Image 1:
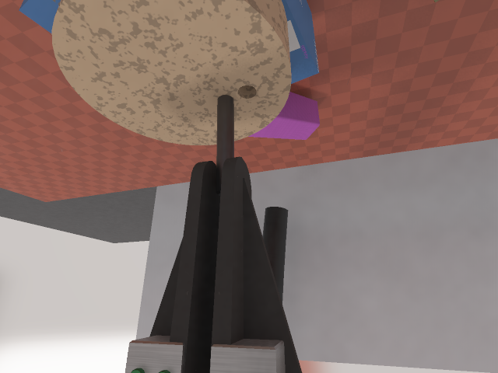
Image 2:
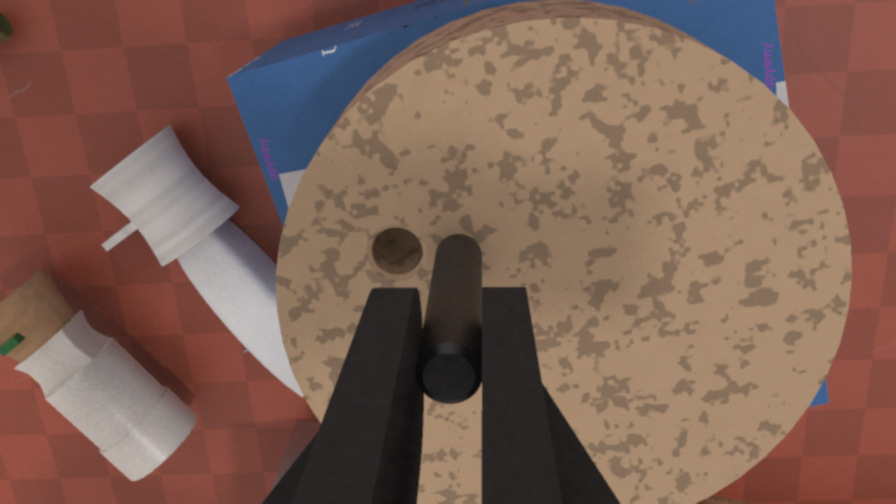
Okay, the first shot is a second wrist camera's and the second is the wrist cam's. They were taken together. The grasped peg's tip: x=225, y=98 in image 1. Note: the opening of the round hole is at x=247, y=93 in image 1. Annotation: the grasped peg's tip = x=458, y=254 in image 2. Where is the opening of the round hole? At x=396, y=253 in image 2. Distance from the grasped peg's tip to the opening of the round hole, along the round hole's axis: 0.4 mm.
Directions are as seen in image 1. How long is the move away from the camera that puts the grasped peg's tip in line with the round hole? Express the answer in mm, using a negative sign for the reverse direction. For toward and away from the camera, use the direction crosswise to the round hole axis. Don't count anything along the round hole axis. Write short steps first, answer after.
Image 1: tip at x=225, y=98, round hole at x=247, y=93
Image 2: tip at x=458, y=254, round hole at x=396, y=253
Let g be the gap along the axis, d the offset away from image 1's camera, and s the offset to the right in image 1
s ≈ -9.2 mm
In image 1 it looks 2.0 mm out along the axis: 0.75 g + 0.66 d + 0.03 s = 2.0
In image 2 it looks -2.1 mm out along the axis: 0.39 g - 0.92 d - 0.06 s = -2.1
Solving: g = 0.4 mm, d = 3.0 mm
=> -3.0

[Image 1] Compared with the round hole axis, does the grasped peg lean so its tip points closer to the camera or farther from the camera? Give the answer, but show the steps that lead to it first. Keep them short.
If it were straight, the grasped peg would be seen about 50° from end-on
It's seen about 55° from end-on
Its rear end leans 55 - 50 = 5° farther from the camera, so its tip points closer to the camera
=> Closer

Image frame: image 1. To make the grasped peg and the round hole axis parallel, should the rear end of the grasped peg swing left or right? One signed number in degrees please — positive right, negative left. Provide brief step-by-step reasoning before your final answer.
Tip at x=225, y=98
20 mm back along its center line: x=225, y=140
If it were straight, that would be at x=224, y=137
The difference has a component of 1.3 px right
At about 2.46 px/mm, that's 1.3 / 2.46 = 0.5 mm
Its rear end leans asin(0.5 / 20) = 1° that way, so its tip points left
=> -1

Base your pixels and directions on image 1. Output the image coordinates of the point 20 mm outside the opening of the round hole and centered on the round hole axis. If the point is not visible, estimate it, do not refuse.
x=247, y=133

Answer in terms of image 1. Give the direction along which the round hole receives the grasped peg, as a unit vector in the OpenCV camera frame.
[0.00, -0.92, 0.38]

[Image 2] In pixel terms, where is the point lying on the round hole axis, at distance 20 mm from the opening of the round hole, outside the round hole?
x=382, y=310

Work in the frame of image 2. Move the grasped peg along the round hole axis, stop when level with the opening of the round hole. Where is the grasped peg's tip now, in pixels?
x=458, y=253

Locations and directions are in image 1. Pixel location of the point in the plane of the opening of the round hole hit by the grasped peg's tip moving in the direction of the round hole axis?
x=225, y=97
